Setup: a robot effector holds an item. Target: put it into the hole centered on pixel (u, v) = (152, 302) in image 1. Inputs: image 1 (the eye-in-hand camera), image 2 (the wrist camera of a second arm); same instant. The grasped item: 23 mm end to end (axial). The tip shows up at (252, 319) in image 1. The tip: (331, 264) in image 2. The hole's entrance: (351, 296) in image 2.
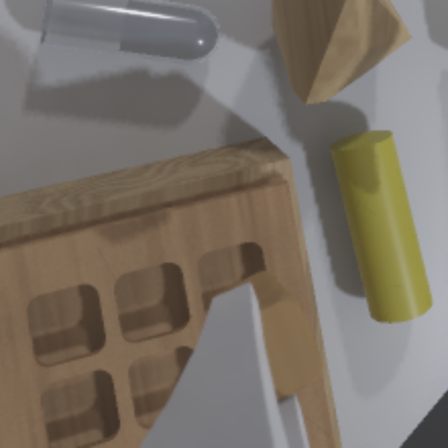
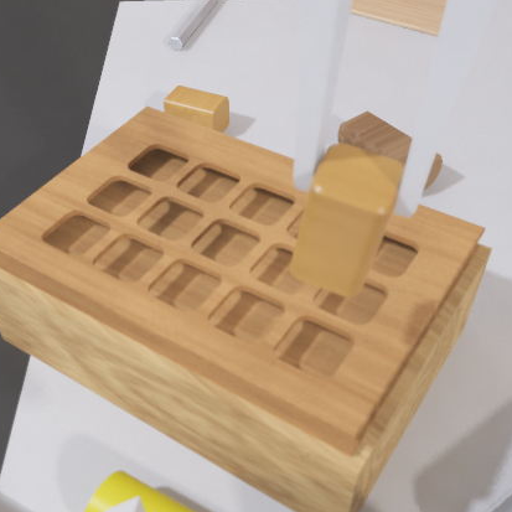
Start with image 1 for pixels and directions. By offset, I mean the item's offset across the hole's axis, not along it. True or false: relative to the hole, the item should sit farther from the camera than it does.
True

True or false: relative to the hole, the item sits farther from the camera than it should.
False

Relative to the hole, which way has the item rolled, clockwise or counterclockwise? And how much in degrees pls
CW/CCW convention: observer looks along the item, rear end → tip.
12° counterclockwise

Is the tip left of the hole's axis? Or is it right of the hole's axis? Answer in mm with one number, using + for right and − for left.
18.1

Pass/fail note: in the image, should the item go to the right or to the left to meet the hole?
To the left

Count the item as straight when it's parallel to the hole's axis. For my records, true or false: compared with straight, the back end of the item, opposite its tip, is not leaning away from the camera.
True

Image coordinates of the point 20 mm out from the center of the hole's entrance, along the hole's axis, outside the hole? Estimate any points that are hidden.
(155, 341)

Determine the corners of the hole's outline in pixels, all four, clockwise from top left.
(111, 276), (180, 259), (192, 328), (123, 347)

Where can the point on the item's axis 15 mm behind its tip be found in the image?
(263, 340)

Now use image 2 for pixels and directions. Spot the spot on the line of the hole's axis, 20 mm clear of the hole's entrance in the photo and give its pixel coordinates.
(360, 233)

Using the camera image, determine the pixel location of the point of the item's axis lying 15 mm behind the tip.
(349, 208)

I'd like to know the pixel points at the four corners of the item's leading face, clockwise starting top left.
(310, 231), (371, 253), (354, 299), (289, 276)

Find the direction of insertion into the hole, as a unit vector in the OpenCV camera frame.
[0.04, 0.67, 0.75]

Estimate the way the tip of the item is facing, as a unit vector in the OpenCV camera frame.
[-0.08, 0.60, 0.79]

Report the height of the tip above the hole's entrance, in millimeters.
26.7

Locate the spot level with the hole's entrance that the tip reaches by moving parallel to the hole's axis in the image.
(321, 350)

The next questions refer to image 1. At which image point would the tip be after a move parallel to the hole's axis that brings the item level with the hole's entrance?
(233, 272)

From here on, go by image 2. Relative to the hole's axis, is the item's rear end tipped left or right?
Right

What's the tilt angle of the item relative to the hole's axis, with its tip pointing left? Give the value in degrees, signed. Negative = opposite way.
8
